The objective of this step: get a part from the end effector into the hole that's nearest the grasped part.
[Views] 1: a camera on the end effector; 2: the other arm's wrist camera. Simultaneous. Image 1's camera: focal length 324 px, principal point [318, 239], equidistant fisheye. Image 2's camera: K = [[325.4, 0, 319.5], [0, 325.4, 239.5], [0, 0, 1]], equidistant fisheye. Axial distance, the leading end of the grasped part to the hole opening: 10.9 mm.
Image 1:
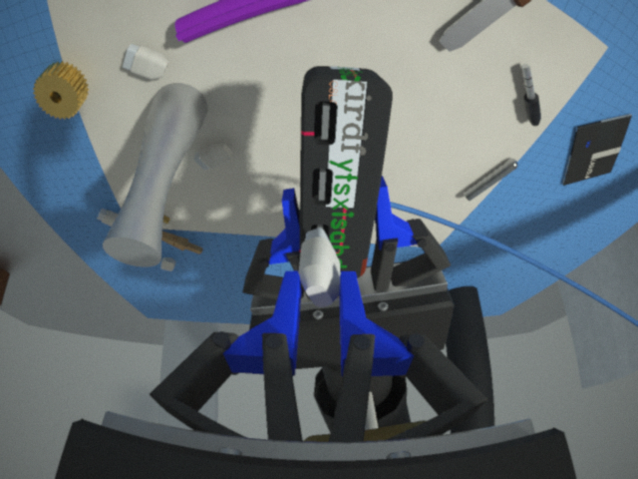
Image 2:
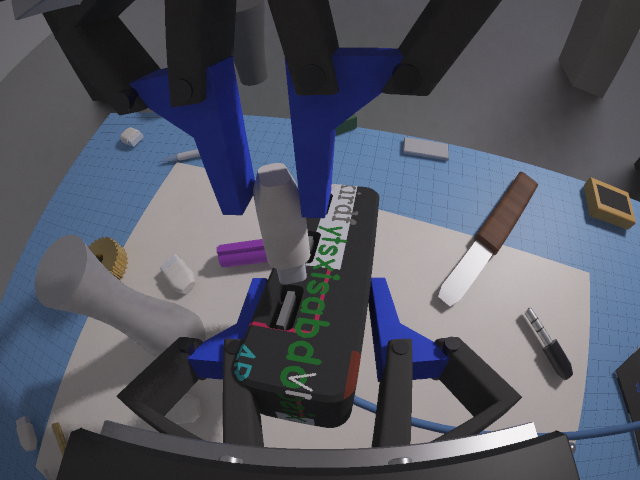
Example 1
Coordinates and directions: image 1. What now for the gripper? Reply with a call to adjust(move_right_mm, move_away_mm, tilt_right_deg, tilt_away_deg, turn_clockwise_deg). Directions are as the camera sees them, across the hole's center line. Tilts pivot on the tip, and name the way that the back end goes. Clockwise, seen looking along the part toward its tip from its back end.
adjust(-0.7, 6.4, 3, 0, 26)
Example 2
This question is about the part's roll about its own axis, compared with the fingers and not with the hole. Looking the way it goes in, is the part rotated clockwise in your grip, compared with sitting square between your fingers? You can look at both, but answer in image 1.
No
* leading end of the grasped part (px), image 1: [321, 244]
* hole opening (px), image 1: [319, 239]
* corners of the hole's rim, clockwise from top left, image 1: [311, 224], [329, 224], [327, 254], [310, 253]
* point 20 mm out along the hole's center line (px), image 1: [320, 272]
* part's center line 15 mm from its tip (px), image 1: [320, 270]
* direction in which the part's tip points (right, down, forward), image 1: [0.03, -0.62, 0.78]
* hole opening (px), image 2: [285, 305]
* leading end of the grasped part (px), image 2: [288, 263]
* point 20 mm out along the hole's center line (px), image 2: [277, 254]
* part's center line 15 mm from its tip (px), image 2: [280, 218]
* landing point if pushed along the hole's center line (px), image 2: [292, 289]
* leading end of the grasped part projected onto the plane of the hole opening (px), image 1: [320, 227]
